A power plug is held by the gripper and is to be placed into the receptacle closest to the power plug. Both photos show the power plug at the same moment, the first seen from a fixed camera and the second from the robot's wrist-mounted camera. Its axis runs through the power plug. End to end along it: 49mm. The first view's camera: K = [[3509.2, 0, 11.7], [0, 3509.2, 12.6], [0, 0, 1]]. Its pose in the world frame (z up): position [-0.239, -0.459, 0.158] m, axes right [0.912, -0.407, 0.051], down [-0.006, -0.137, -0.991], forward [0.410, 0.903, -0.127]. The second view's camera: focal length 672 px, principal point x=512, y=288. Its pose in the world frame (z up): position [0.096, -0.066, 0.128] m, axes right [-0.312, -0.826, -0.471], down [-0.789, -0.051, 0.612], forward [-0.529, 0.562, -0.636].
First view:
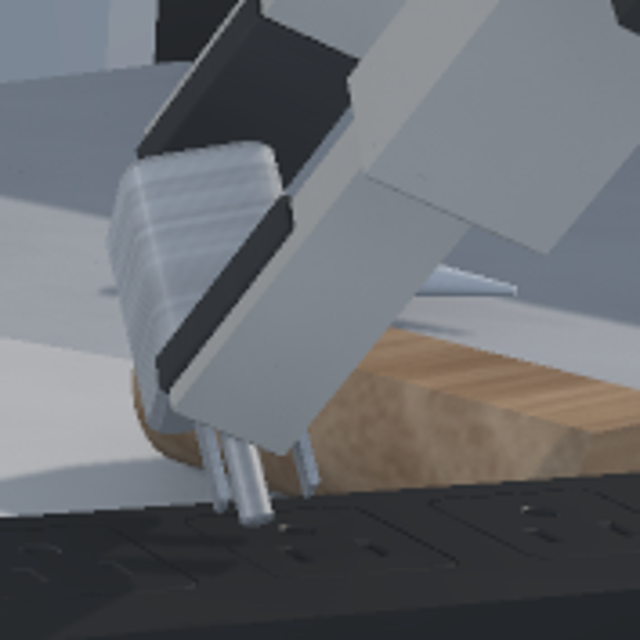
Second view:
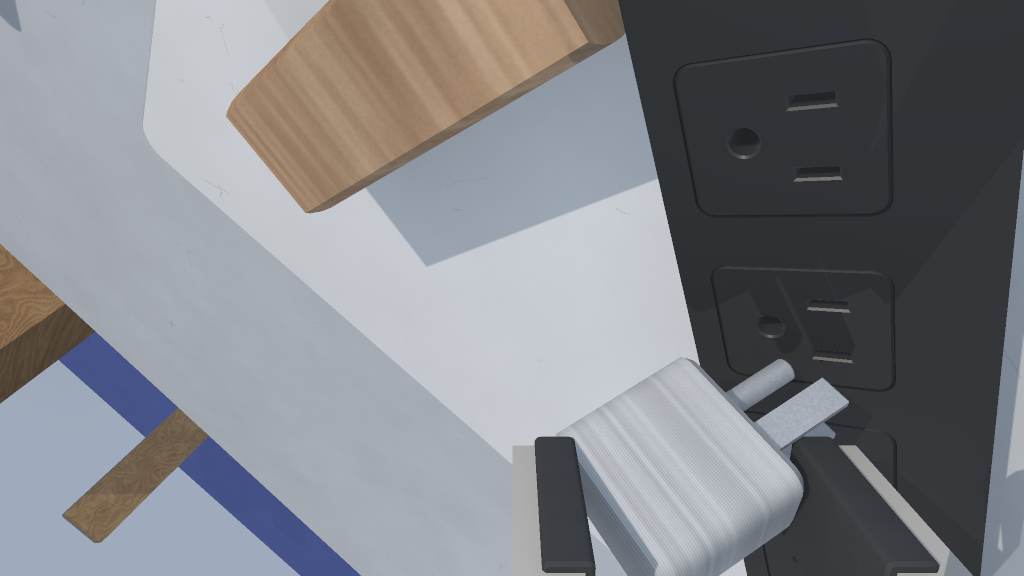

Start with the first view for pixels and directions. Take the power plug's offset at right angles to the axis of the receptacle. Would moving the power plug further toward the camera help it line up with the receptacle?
No
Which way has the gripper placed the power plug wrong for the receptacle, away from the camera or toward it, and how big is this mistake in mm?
Toward the camera, 7 mm.
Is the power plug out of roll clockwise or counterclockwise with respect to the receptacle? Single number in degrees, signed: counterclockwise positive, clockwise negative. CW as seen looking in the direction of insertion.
-18
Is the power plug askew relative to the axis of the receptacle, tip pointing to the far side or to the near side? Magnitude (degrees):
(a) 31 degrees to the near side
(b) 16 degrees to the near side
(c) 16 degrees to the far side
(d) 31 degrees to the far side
a
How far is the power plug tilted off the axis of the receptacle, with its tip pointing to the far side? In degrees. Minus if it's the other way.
-31
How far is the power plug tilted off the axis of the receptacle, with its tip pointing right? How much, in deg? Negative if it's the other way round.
17
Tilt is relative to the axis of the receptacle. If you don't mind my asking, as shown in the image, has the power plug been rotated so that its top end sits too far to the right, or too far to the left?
Its top end sits 17° too far to the left.
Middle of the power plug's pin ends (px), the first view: x=263, y=509
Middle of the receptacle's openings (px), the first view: x=318, y=541
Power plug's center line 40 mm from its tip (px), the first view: x=199, y=246
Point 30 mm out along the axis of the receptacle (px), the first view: x=331, y=333
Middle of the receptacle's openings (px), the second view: x=801, y=329
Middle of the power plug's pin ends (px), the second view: x=809, y=388
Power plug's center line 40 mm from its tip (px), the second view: x=642, y=498
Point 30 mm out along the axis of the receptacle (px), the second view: x=765, y=446
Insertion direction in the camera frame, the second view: [0.47, -0.61, 0.64]
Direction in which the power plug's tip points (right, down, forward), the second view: [0.86, -0.48, 0.19]
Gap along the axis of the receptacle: 0.006 m
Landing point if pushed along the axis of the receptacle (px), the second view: x=814, y=368
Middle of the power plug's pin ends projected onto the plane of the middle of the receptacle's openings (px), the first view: x=260, y=549
